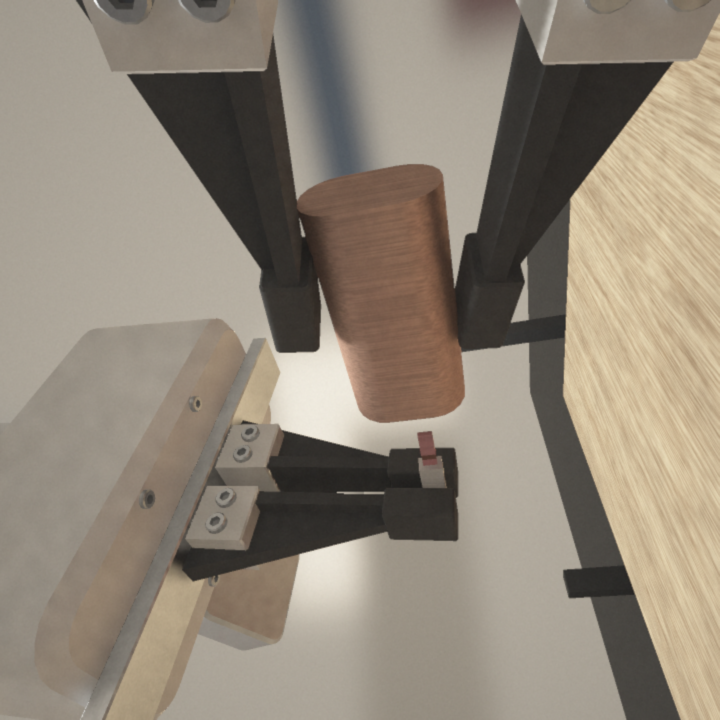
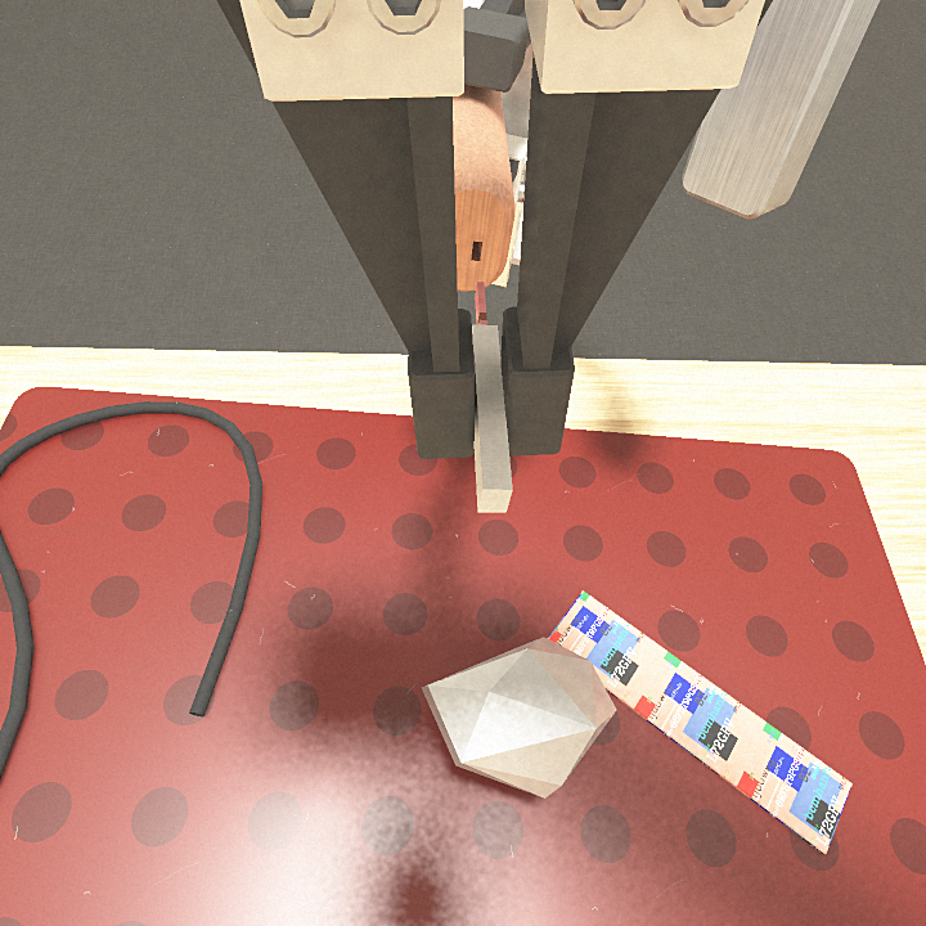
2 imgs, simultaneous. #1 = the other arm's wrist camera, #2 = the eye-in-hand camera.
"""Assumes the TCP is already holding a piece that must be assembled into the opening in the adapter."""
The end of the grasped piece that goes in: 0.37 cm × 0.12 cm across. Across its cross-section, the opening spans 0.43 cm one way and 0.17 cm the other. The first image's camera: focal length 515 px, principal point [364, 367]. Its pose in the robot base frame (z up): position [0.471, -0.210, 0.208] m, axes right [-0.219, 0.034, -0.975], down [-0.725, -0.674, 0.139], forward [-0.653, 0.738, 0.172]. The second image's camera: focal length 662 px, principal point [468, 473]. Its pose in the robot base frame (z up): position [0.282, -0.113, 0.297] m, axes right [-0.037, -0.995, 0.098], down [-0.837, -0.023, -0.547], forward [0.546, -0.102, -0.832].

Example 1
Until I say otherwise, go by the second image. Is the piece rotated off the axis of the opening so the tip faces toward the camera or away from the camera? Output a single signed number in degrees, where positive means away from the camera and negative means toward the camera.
0

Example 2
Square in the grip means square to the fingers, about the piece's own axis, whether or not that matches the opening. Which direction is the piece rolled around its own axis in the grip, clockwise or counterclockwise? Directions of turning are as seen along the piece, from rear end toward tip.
clockwise

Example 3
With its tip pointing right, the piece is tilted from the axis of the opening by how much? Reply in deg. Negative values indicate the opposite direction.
0
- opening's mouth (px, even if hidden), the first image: [418, 404]
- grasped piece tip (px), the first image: [424, 433]
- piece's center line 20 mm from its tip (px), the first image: [433, 480]
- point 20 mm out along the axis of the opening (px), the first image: [428, 456]
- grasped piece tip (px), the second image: [479, 289]
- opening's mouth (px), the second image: [476, 251]
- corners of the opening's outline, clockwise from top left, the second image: [473, 241], [482, 241], [480, 261], [470, 260]
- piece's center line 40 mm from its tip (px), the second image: [493, 476]
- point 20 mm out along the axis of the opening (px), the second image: [482, 326]
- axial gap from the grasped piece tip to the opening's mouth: 10.5 mm
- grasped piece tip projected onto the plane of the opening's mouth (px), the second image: [476, 251]
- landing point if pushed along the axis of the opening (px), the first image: [419, 404]
